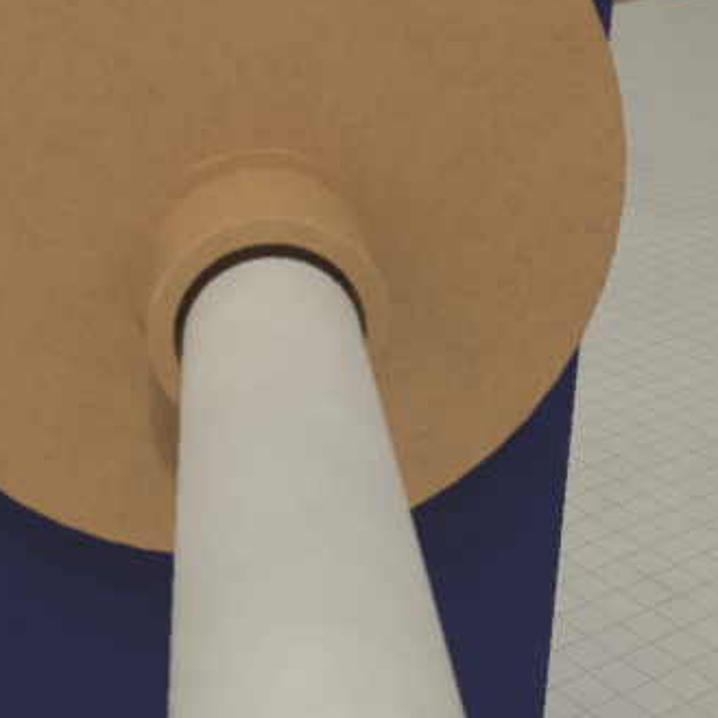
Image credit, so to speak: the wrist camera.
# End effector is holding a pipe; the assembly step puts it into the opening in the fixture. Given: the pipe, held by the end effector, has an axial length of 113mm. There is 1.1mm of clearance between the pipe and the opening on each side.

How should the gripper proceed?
It's lined up and straight, so slide it straight in.
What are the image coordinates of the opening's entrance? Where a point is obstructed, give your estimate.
[269, 336]
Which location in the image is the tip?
[271, 343]
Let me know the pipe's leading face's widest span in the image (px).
177 px
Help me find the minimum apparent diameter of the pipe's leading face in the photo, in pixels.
164 px
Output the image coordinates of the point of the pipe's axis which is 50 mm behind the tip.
[295, 556]
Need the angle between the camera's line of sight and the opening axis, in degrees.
23°
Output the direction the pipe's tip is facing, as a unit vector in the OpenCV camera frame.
[0.00, -0.46, 0.89]
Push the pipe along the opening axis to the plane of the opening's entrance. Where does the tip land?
[271, 338]
